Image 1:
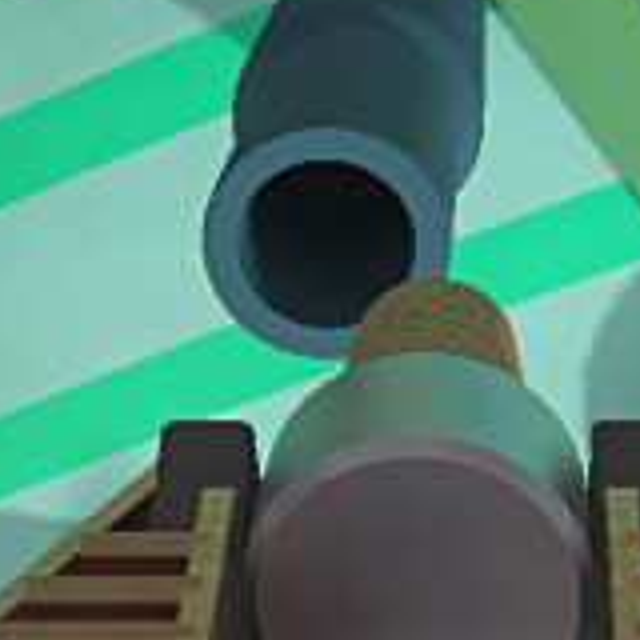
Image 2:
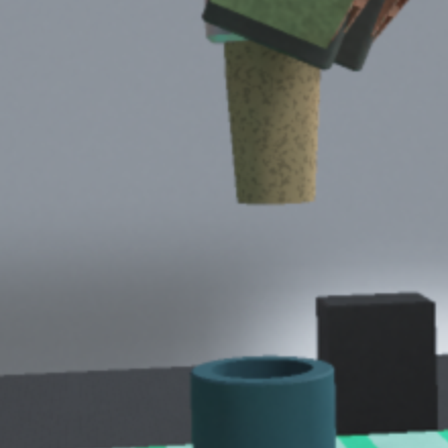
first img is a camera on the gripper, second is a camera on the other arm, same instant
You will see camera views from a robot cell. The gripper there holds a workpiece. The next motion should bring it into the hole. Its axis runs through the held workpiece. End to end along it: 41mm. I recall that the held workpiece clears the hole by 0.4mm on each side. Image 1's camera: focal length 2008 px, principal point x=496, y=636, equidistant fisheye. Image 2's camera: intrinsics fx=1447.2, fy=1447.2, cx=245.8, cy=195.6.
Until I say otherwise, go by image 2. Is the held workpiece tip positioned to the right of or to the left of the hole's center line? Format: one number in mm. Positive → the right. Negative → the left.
3.0
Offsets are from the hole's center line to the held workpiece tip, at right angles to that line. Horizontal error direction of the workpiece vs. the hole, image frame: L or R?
R
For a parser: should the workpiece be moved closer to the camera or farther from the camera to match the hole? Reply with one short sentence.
It should be moved closer to the camera.
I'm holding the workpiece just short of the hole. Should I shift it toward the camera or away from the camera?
I should shift it toward the camera.
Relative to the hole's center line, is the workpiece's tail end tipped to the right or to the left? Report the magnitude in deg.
0°
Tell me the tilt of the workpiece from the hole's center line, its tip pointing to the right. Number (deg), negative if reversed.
0
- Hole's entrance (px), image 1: x=326, y=245
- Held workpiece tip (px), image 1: x=435, y=353
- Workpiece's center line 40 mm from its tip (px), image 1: x=418, y=598
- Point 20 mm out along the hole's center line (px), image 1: x=307, y=323
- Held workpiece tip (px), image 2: x=276, y=201
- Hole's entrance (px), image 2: x=261, y=368
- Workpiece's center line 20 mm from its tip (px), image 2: x=272, y=78
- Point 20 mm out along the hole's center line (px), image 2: x=258, y=241
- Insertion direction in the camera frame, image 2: [0.03, 1.00, 0.07]
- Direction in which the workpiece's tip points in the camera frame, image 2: [0.03, 1.00, 0.07]
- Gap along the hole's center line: 25.5 mm
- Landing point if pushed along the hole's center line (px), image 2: x=279, y=356
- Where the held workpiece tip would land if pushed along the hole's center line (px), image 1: x=443, y=249
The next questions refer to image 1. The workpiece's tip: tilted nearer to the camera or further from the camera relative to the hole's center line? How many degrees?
0°
